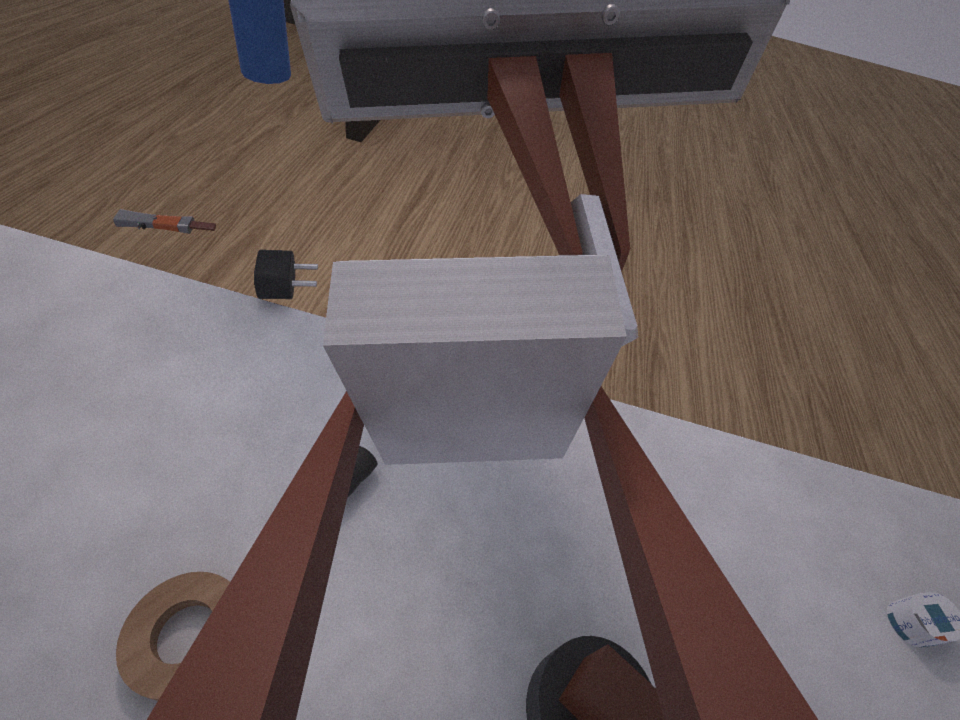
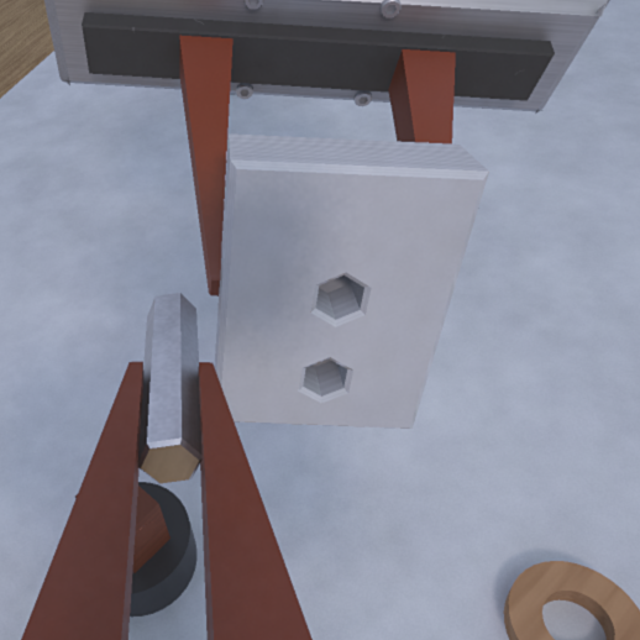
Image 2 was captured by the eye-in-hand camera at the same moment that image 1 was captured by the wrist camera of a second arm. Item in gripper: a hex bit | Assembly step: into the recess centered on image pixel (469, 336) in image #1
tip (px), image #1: (618, 338)
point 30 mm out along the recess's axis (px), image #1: (464, 224)
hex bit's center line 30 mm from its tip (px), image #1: (589, 232)
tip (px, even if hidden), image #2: (171, 311)
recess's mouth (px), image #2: (340, 300)
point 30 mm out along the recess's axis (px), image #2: (375, 406)
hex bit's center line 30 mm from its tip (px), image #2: (170, 421)
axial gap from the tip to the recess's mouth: 1 mm
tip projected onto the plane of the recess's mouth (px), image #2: (172, 309)
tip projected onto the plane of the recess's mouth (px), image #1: (619, 340)

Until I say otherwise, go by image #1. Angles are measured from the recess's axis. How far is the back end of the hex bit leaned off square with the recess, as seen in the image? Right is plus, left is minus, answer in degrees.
-3°

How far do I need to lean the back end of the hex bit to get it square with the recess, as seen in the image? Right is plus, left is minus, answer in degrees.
3°

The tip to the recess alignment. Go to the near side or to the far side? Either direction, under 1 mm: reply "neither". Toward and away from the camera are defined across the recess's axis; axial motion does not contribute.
near side

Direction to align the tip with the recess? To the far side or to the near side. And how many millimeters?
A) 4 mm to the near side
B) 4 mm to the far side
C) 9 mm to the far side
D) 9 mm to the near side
D

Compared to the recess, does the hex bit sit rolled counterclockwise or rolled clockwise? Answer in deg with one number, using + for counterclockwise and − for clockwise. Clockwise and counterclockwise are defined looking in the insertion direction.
-19

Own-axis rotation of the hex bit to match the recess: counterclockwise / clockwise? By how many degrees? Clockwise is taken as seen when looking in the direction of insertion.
counterclockwise, 19 degrees
